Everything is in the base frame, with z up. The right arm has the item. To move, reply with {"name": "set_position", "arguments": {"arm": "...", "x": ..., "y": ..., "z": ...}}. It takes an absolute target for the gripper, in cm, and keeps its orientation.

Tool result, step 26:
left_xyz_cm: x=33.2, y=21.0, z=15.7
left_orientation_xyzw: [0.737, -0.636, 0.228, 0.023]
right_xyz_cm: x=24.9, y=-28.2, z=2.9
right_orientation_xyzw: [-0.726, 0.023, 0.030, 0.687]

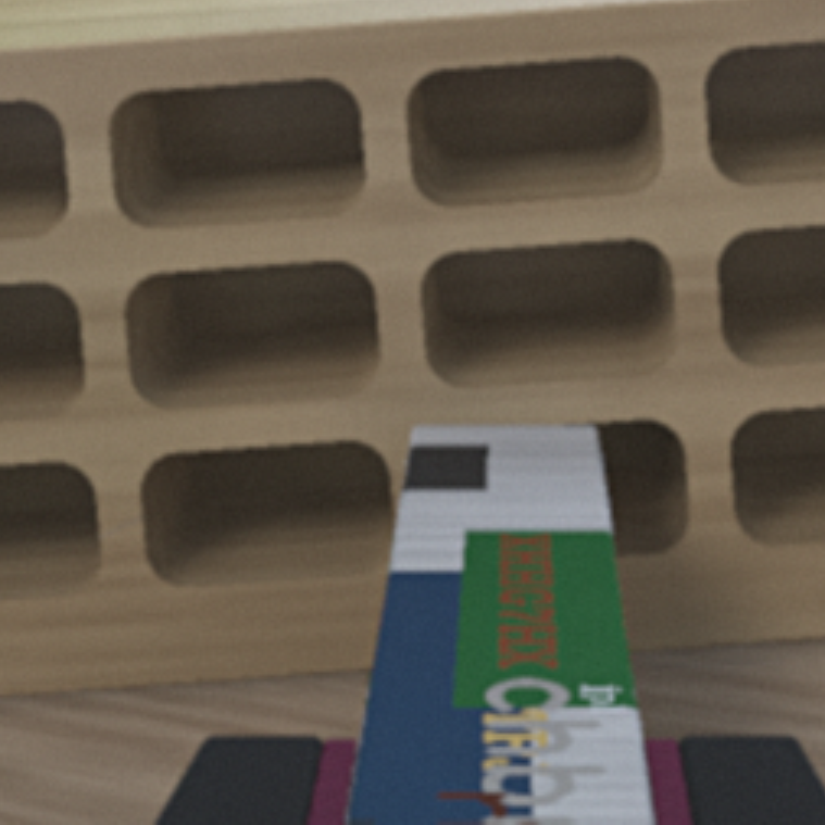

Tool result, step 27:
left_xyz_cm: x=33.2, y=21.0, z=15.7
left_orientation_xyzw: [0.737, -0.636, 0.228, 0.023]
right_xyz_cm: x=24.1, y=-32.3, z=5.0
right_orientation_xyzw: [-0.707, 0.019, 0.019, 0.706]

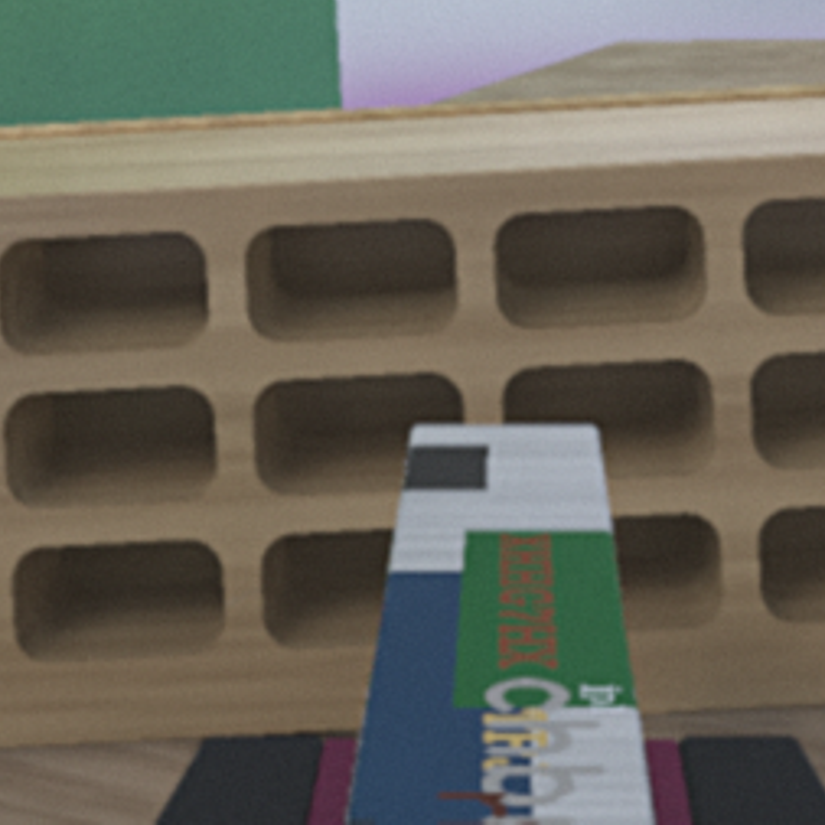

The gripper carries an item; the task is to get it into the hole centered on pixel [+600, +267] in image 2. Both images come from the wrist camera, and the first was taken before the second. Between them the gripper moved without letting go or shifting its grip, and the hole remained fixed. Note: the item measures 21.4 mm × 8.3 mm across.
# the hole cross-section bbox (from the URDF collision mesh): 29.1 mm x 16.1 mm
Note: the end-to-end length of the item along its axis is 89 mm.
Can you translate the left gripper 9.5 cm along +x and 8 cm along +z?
{"name": "set_position", "arguments": {"arm": "left", "x": 42.7, "y": 21.0, "z": 23.7}}
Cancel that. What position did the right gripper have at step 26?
x=24.9, y=-28.2, z=2.9
